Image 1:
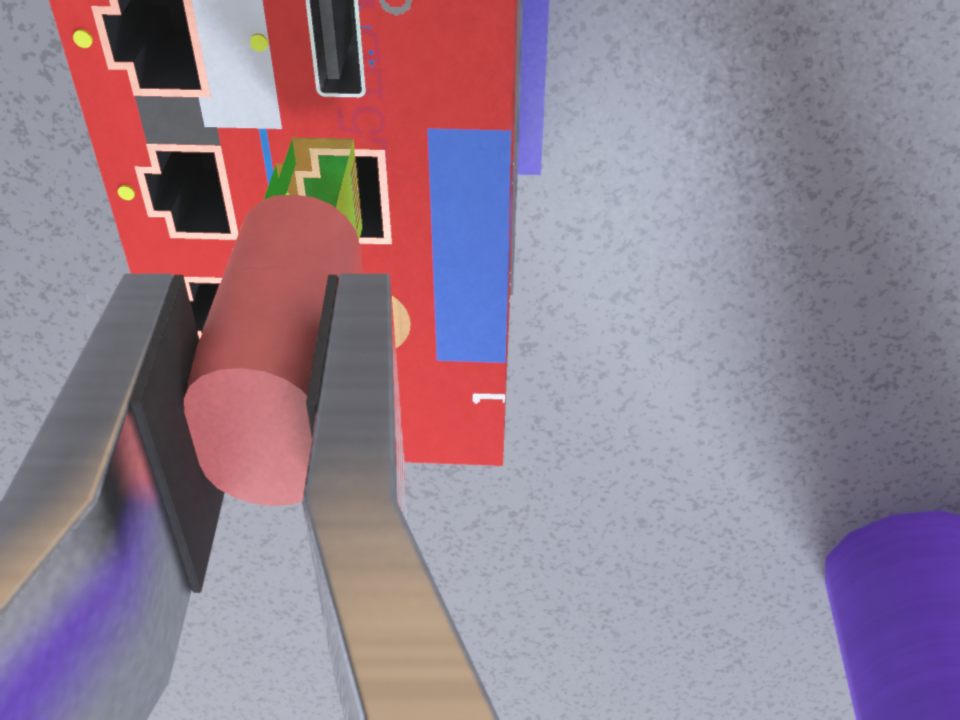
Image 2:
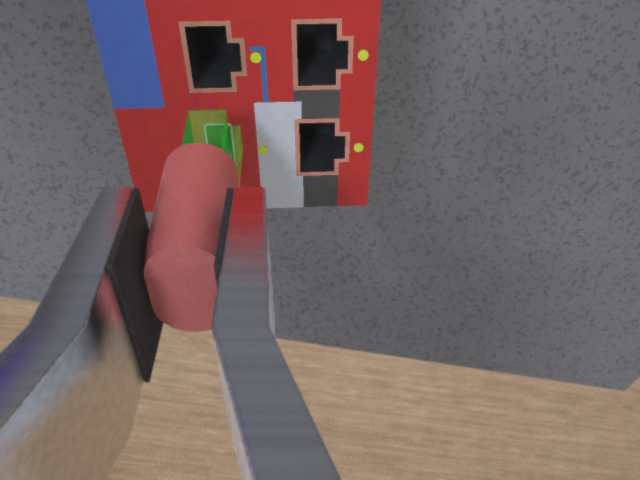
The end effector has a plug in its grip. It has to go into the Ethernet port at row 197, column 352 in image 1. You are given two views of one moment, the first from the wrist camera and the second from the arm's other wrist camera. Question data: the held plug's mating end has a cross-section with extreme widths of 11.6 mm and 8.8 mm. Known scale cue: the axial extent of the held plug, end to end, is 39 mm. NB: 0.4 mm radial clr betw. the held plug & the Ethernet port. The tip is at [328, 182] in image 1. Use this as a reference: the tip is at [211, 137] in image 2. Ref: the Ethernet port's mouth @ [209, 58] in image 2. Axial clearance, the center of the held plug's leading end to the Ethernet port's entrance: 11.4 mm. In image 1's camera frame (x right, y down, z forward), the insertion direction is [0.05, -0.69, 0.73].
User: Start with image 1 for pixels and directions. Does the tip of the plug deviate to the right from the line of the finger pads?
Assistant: yes
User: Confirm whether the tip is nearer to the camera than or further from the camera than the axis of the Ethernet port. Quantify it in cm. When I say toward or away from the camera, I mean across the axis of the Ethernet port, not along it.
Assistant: 0.9 cm nearer
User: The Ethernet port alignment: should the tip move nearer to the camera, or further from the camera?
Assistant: further
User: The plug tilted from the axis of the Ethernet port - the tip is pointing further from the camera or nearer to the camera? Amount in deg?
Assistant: 0.2° nearer
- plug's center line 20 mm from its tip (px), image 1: [296, 298]
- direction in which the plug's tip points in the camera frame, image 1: [0.05, -0.69, 0.72]
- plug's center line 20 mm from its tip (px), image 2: [201, 206]
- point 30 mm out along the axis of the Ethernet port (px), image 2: [192, 150]
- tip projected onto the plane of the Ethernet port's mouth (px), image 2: [216, 104]
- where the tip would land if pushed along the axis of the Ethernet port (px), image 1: [343, 128]
